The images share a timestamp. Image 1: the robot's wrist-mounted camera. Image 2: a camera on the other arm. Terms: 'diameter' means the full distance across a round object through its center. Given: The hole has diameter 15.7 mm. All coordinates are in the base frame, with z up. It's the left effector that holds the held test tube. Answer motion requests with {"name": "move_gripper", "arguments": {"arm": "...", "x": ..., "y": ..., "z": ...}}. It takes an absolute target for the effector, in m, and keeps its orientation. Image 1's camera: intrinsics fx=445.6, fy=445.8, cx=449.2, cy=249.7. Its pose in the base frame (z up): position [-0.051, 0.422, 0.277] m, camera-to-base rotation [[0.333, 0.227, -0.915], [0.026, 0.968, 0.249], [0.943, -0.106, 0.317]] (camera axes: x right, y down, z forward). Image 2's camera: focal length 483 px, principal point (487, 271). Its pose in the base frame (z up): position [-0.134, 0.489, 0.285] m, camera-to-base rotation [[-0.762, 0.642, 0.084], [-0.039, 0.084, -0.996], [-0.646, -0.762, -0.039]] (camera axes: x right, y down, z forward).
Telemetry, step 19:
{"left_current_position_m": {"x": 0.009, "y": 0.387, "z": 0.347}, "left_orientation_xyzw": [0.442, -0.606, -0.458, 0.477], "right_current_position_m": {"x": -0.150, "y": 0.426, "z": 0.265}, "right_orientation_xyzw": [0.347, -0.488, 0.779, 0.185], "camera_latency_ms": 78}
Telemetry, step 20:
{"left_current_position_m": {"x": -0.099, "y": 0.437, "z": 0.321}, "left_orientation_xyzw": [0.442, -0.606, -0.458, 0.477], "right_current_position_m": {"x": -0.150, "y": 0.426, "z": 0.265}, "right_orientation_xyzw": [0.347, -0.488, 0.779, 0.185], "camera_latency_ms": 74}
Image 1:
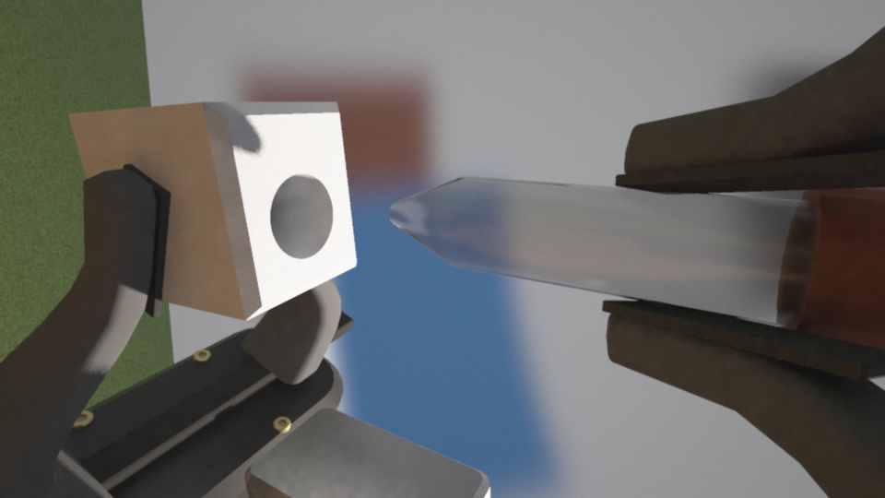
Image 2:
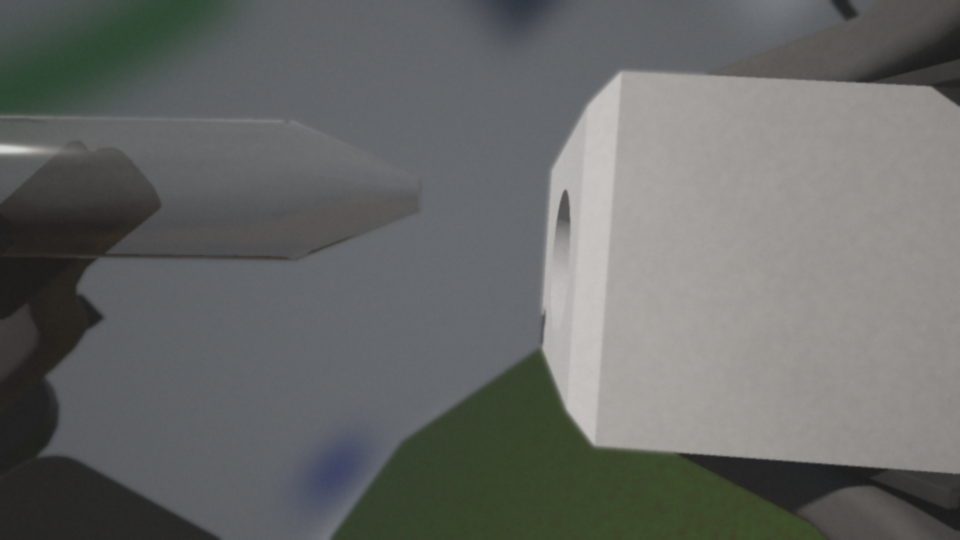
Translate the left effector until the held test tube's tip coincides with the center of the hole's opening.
{"name": "move_gripper", "arguments": {"arm": "left", "x": -0.106, "y": 0.437, "z": 0.305}}

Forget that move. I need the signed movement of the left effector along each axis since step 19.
{"x": -0.108, "y": 0.050, "z": -0.026}
